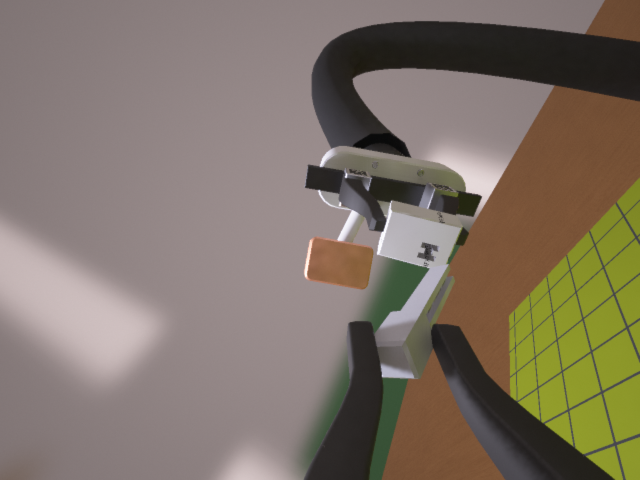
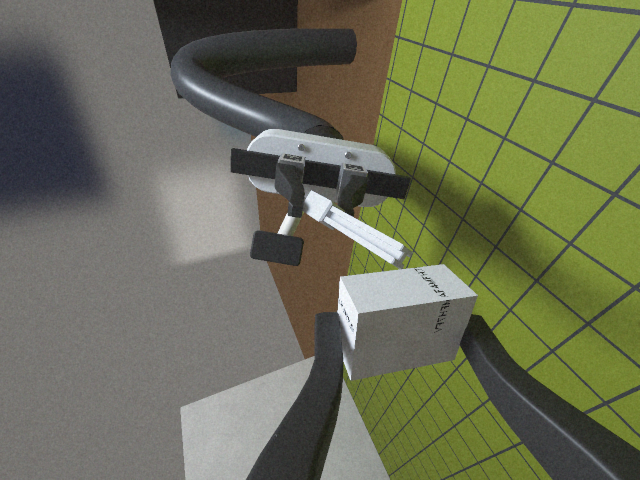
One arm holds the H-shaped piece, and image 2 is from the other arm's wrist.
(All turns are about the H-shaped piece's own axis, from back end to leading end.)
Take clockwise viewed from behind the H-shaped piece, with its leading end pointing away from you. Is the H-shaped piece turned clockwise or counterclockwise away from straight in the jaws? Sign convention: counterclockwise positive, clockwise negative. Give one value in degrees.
28.8

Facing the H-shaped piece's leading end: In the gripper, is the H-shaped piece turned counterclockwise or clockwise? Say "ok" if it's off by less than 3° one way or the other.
clockwise

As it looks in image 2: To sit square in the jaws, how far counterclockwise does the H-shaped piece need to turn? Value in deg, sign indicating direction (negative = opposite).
28.8

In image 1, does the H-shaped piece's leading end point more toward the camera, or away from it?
away

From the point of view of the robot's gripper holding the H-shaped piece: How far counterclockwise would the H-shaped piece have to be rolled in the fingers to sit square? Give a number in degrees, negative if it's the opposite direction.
-28.8
